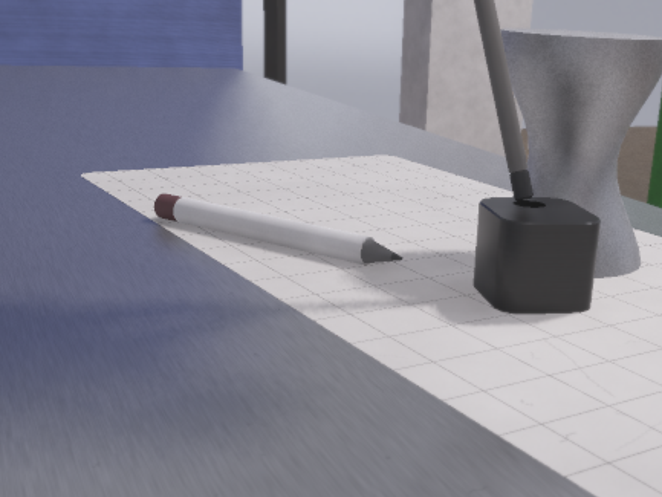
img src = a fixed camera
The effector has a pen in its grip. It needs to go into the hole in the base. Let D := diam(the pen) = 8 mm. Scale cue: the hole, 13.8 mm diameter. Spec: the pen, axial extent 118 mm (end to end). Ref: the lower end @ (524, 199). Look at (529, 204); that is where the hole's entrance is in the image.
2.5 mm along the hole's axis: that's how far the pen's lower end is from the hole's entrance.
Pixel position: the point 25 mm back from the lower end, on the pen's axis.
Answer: (512, 138)
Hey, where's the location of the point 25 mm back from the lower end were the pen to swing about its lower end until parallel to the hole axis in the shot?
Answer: (529, 137)
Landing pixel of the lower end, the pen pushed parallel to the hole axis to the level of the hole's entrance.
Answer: (523, 205)
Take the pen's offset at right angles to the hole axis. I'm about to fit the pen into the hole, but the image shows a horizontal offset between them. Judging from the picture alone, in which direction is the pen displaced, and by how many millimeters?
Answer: Left, 2.2 mm.
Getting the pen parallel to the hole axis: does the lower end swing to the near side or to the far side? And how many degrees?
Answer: 9 degrees to the far side
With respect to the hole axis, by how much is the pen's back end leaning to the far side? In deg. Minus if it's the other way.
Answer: 9
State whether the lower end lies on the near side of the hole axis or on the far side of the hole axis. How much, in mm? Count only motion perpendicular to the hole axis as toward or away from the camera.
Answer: Hard to tell from this view: probably between 13.0 mm to the near side and 1.0 mm to the far side. A closer look or another angle would help.
